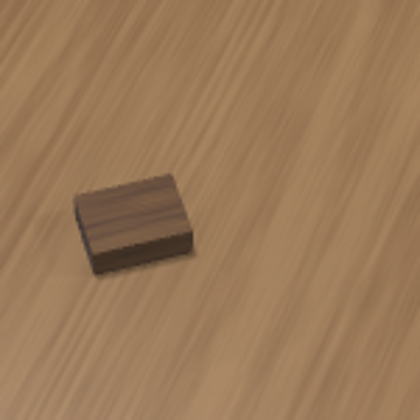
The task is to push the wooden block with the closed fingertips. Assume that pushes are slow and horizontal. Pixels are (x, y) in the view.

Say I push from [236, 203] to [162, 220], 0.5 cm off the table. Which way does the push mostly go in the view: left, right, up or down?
left

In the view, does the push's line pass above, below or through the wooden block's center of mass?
Through it

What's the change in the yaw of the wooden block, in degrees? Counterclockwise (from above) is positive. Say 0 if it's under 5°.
0
